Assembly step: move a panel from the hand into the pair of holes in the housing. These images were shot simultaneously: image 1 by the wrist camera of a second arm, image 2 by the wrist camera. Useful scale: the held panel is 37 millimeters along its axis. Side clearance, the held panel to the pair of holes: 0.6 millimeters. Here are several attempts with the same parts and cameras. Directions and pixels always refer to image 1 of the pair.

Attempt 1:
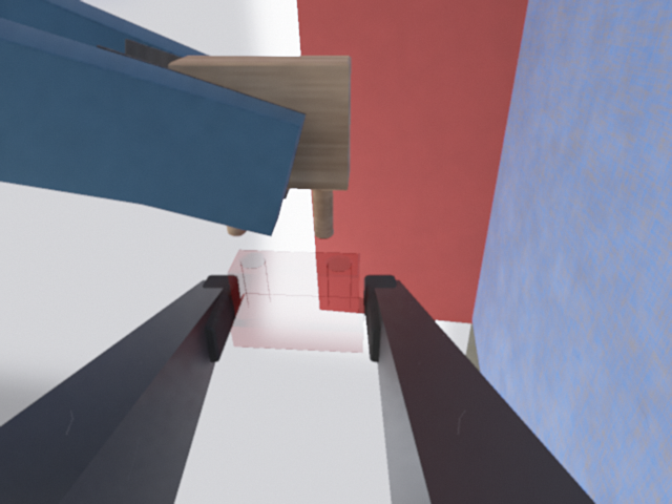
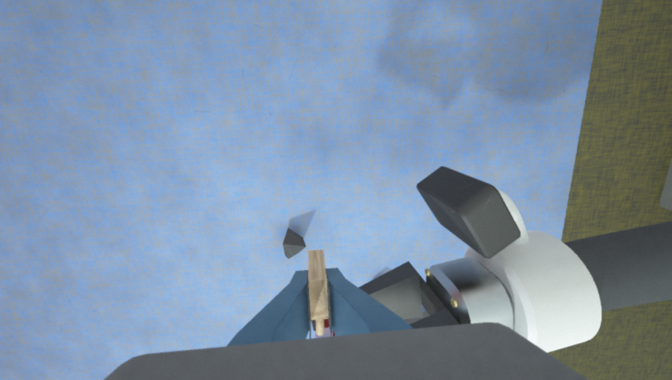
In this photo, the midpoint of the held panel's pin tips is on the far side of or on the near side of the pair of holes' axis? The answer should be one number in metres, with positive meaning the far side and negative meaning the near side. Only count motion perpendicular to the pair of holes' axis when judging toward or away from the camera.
+0.0039
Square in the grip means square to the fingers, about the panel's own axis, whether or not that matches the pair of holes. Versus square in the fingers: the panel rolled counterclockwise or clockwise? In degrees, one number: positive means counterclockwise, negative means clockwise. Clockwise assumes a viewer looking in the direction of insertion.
0.0
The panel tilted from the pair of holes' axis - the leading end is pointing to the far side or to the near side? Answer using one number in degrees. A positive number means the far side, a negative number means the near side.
0.0
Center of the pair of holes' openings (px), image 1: (295, 261)

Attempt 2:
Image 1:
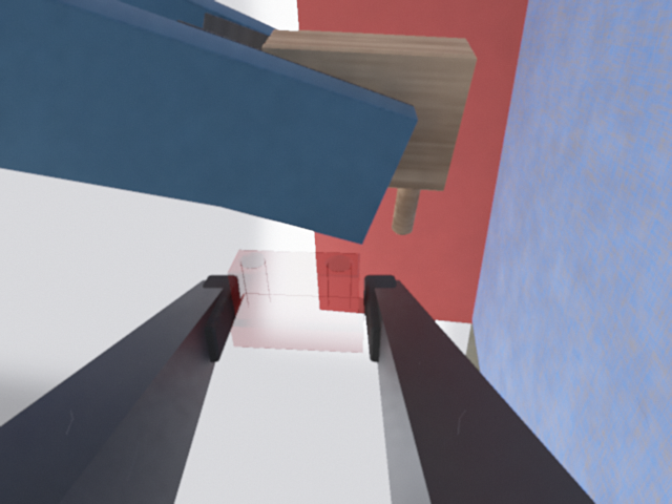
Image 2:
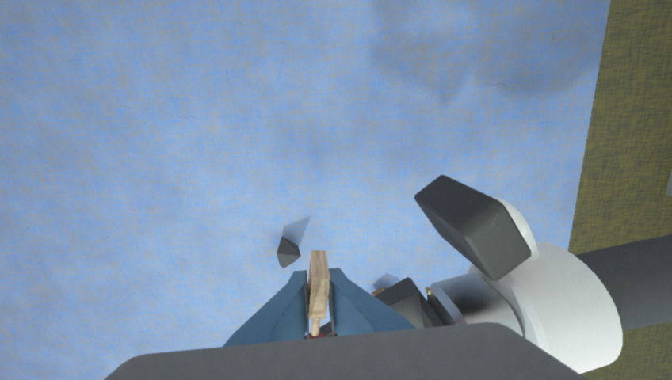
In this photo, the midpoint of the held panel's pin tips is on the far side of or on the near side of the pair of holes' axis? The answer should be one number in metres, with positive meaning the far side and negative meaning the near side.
-0.0013
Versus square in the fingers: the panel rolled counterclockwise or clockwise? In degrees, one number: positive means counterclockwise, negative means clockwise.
+0.2
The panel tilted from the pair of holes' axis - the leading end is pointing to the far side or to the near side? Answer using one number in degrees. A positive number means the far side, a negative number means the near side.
+9.3
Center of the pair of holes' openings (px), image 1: (295, 261)

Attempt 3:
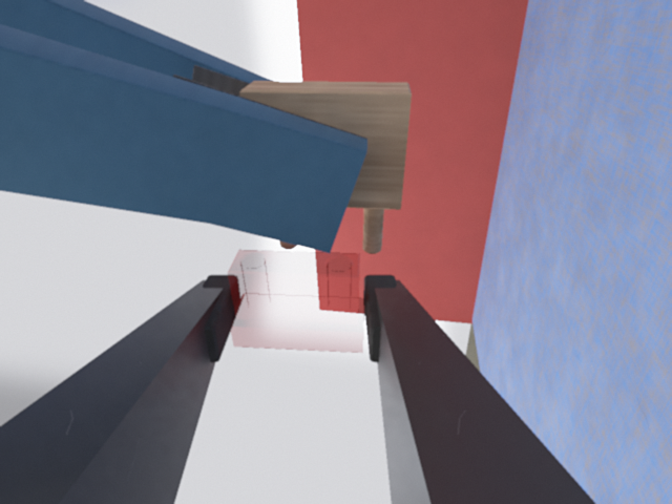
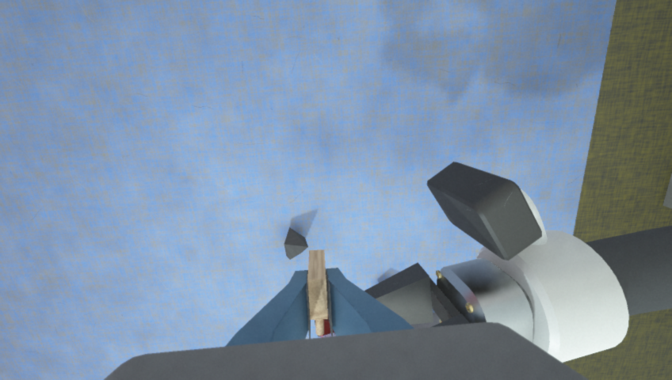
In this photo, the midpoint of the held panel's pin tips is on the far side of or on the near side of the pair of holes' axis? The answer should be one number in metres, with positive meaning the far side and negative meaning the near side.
+0.0044
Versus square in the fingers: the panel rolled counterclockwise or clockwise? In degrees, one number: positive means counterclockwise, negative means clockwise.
-1.8
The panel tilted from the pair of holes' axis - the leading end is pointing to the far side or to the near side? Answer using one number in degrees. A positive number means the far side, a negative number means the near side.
0.0
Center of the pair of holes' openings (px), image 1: (295, 261)

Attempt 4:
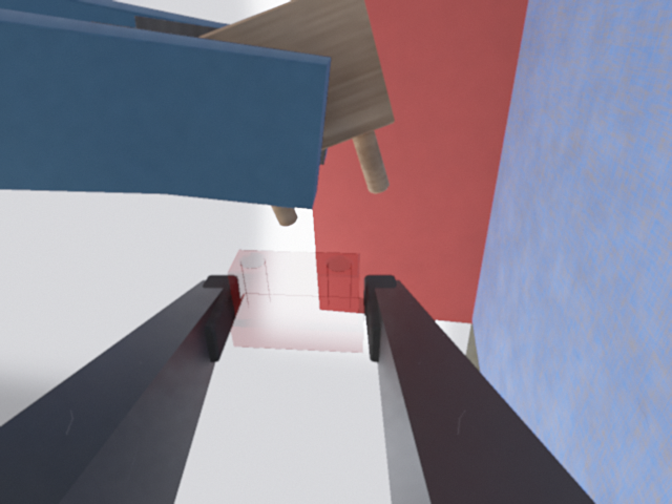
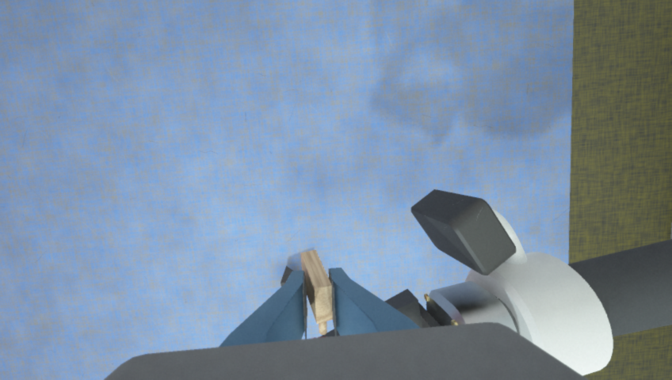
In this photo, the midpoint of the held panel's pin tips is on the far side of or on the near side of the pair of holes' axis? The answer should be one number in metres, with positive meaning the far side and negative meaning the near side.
-0.0012
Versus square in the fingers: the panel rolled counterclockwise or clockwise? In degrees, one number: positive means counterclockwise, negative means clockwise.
+12.6
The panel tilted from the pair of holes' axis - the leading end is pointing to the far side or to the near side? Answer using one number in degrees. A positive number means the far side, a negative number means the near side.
-2.9
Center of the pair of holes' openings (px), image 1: (295, 261)

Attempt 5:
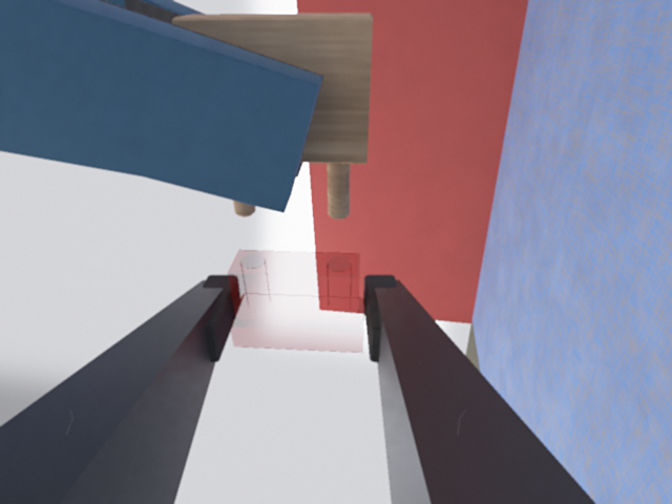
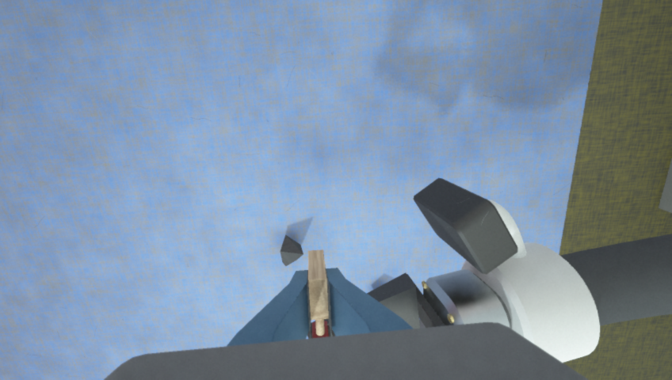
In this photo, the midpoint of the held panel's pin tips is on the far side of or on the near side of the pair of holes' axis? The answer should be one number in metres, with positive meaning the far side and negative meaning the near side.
0.0000
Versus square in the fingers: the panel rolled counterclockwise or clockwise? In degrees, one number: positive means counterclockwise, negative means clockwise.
0.0
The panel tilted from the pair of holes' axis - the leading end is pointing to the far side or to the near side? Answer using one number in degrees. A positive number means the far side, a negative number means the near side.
0.0
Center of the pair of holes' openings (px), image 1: (295, 261)

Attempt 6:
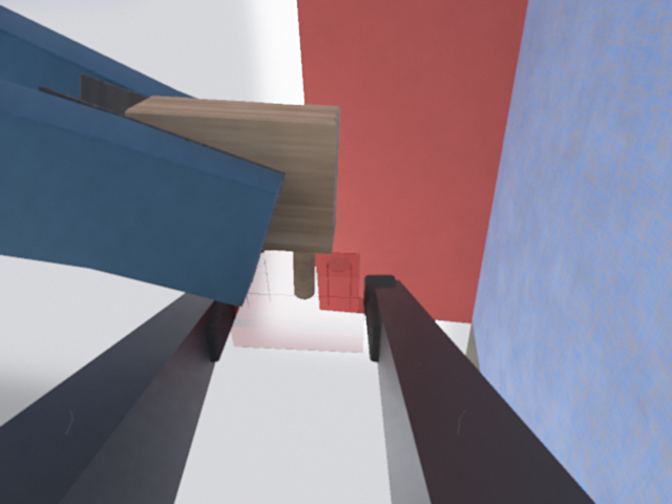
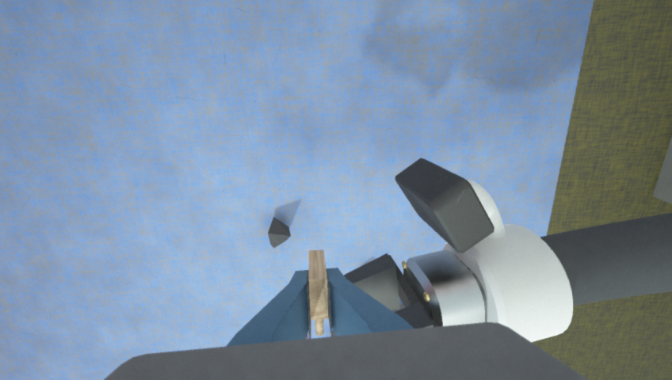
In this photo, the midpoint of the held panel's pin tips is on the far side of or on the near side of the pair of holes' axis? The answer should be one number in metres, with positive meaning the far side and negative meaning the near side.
-0.0100
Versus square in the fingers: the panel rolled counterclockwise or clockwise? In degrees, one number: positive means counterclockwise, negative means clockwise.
0.0
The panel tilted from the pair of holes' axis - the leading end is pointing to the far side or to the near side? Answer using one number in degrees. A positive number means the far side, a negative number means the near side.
+1.1
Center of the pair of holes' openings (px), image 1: (295, 261)
